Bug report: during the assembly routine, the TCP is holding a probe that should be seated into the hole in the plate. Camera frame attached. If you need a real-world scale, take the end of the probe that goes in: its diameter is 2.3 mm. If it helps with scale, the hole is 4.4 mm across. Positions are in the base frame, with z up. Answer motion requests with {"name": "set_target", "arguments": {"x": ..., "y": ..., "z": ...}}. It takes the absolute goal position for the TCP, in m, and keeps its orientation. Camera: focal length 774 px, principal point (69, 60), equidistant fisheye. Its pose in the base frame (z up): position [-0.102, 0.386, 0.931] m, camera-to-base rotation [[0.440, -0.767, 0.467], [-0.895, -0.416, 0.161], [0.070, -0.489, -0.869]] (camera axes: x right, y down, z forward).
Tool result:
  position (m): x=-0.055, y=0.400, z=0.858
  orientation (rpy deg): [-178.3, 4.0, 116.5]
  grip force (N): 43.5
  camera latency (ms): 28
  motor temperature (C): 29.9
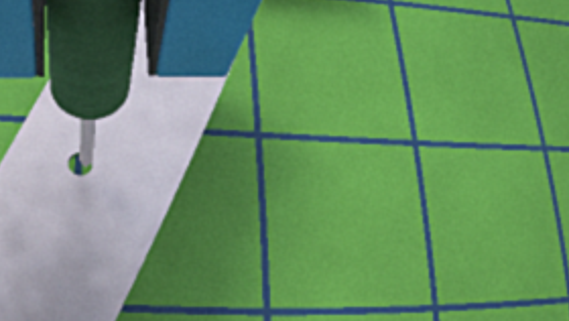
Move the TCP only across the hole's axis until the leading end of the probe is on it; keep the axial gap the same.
{"name": "set_target", "arguments": {"x": -0.054, "y": 0.401, "z": 0.858}}
